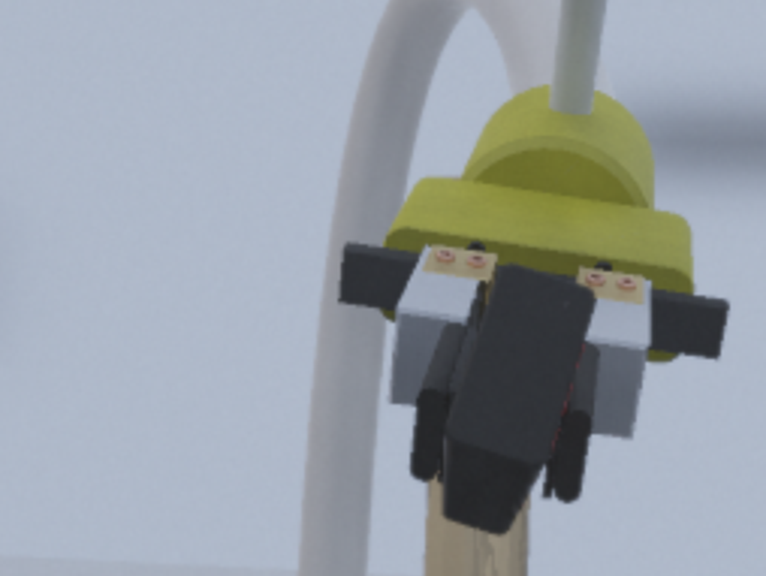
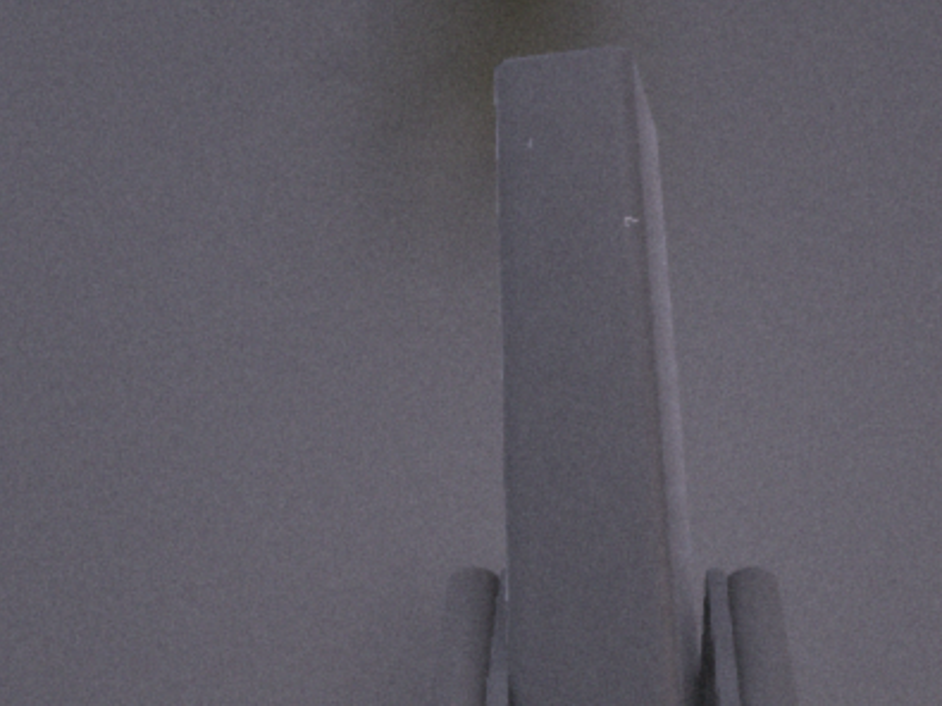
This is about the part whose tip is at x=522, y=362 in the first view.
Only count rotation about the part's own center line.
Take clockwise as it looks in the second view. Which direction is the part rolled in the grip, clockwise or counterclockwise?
counterclockwise
